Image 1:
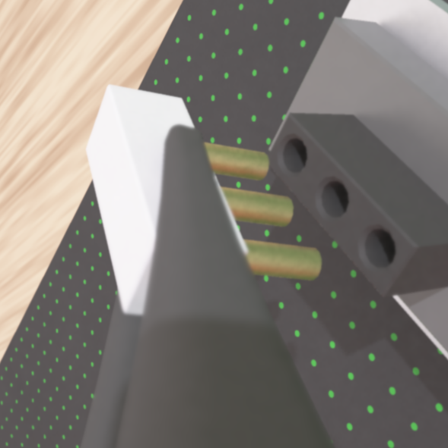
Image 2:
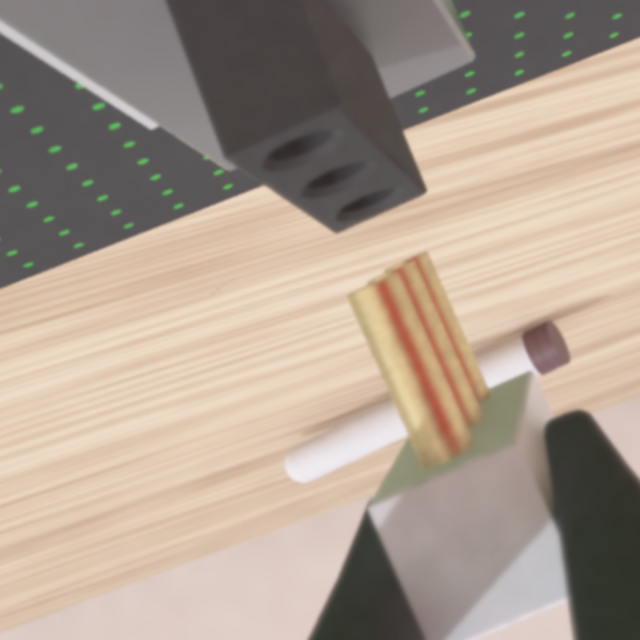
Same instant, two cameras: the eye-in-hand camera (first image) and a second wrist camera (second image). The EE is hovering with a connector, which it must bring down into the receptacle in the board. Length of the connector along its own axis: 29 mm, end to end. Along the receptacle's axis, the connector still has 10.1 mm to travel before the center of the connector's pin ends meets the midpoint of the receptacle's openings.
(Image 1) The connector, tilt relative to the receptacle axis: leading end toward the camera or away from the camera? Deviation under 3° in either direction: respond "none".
toward
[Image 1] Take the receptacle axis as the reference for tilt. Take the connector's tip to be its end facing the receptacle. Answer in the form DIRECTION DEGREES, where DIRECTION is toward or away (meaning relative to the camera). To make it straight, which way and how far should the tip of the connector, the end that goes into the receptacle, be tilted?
away 11
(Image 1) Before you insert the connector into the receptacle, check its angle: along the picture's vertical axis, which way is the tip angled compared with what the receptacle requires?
Down
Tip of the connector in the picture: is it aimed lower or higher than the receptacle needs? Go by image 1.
lower
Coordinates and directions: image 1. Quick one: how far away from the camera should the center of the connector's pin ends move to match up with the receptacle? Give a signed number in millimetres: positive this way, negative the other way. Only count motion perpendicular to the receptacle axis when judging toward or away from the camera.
-0.4
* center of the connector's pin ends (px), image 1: (285, 211)
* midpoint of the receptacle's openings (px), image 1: (331, 199)
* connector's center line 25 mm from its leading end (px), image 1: (138, 191)
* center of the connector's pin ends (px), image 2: (390, 271)
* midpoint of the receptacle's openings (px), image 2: (338, 180)
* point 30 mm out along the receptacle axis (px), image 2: (459, 484)
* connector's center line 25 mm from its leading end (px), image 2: (502, 524)
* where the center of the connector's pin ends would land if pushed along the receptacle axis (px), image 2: (350, 172)
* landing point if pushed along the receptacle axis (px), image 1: (330, 208)
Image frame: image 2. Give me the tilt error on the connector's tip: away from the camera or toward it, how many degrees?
Toward the camera, 15°
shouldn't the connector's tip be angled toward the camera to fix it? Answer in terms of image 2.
no
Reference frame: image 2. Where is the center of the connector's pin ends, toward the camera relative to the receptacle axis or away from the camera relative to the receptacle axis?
toward
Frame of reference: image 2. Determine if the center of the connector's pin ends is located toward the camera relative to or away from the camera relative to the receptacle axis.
toward
